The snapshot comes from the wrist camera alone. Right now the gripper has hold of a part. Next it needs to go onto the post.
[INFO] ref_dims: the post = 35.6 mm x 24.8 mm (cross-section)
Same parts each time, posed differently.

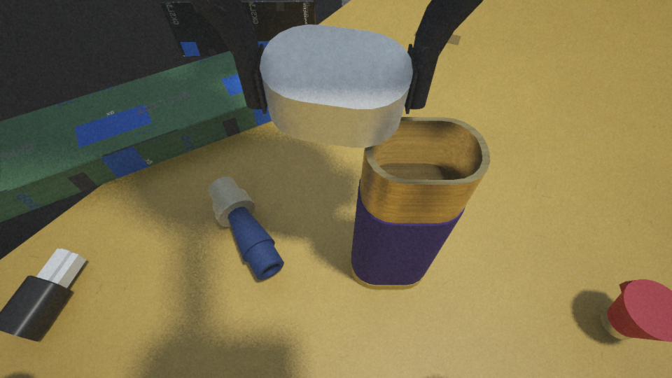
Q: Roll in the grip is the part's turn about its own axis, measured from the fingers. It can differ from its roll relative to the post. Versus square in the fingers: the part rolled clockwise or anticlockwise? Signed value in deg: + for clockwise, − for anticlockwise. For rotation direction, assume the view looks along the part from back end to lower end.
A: 9
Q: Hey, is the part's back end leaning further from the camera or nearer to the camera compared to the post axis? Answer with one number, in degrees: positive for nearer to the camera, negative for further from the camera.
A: 4
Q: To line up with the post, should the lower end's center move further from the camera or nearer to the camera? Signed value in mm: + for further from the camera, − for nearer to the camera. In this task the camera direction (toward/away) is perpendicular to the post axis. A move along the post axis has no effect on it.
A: -8.7
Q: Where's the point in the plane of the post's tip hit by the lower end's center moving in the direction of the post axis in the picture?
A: (335,113)
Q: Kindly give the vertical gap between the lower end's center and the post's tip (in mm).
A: 3.1 mm

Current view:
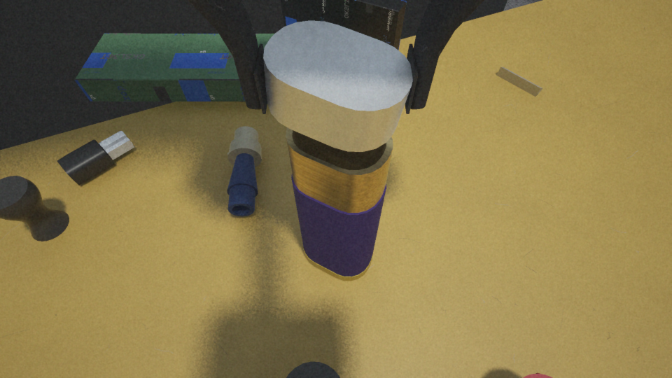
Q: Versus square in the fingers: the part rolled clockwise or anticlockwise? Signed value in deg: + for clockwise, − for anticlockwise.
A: 25
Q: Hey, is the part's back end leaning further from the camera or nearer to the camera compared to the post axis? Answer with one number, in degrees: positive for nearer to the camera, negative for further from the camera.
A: 2
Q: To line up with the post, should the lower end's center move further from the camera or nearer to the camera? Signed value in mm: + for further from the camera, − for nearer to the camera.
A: -1.2
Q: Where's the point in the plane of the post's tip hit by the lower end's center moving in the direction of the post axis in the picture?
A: (333,134)
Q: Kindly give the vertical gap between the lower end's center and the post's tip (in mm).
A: 12.3 mm

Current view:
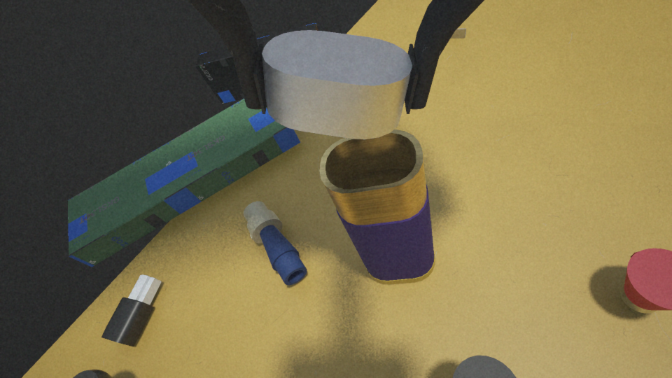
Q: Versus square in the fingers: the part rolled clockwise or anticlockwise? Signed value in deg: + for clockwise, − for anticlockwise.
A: 9
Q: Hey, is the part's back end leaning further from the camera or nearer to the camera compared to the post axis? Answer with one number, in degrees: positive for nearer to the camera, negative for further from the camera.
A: -7
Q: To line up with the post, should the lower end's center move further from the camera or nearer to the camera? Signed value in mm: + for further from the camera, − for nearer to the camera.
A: -4.8
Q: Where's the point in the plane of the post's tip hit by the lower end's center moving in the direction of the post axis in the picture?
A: (351,155)
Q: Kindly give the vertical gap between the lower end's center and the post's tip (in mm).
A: 23.2 mm

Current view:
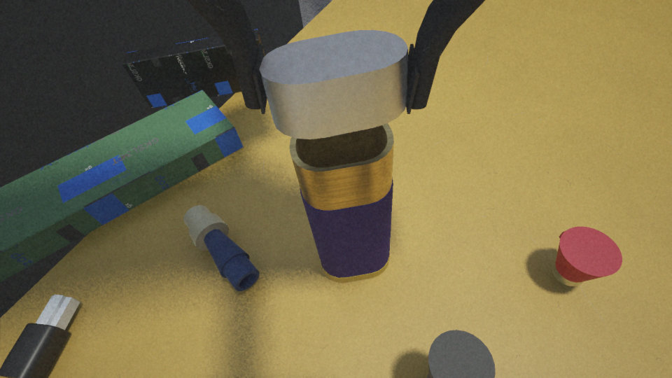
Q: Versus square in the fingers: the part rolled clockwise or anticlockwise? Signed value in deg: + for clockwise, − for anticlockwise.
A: -11
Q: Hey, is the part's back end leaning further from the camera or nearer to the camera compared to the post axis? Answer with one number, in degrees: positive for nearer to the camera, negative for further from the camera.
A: -10
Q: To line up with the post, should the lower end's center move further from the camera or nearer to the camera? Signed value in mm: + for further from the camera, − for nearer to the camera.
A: 2.8
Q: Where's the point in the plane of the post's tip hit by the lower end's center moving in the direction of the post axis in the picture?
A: (343,146)
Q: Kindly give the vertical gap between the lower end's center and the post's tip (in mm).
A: 16.8 mm
